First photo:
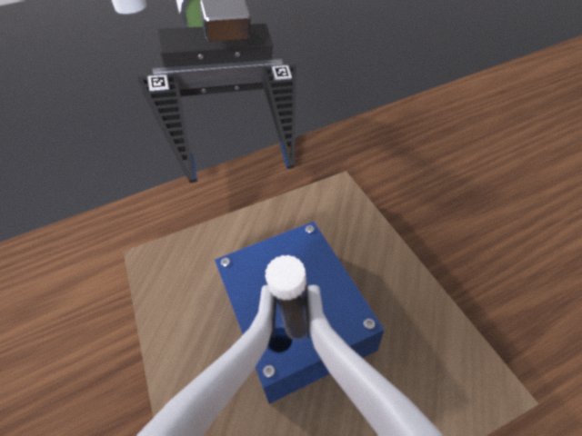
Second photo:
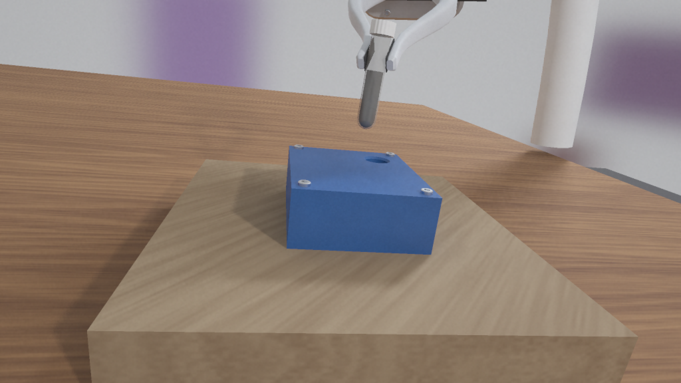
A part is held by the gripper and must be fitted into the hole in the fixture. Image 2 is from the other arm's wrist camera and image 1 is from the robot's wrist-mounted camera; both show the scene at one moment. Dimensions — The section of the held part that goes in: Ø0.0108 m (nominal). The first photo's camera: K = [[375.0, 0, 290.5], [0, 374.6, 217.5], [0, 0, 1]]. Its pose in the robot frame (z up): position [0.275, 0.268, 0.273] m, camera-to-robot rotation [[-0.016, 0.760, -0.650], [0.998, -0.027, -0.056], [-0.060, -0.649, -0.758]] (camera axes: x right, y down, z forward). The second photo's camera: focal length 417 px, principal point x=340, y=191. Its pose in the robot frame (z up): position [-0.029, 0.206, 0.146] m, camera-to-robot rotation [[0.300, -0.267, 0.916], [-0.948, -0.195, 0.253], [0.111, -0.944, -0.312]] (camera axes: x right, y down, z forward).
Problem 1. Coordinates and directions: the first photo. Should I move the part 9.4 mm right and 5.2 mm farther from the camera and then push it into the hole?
No. That move goes the wrong way. Swing the part's rear end 3° right and 4° farther from the camera, pivoting on its tip. Move the part 9.4 mm left and 5.2 mm farther from the camera. Then guide it straight in.
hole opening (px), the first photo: x=279, y=338
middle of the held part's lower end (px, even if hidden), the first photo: x=298, y=332
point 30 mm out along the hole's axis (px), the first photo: x=274, y=311
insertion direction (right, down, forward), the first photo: [0.06, 0.65, 0.76]
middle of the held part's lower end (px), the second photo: x=364, y=128
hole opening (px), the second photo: x=376, y=159
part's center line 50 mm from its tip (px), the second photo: x=381, y=37
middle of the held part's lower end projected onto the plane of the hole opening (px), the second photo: x=361, y=155
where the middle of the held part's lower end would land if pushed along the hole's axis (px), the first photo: x=299, y=345
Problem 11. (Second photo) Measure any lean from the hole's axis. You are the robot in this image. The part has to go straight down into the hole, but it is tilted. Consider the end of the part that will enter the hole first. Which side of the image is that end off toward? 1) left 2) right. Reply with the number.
1
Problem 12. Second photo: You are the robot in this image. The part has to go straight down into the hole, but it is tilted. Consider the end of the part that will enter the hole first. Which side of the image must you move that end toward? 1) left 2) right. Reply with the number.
2
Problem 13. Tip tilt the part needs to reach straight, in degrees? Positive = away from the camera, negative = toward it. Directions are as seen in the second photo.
+4°
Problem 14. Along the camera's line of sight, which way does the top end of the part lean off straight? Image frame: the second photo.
Away from the camera
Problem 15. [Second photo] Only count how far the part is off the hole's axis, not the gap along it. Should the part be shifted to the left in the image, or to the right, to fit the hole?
It should be shifted to the right.
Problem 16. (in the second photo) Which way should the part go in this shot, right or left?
It should go right.
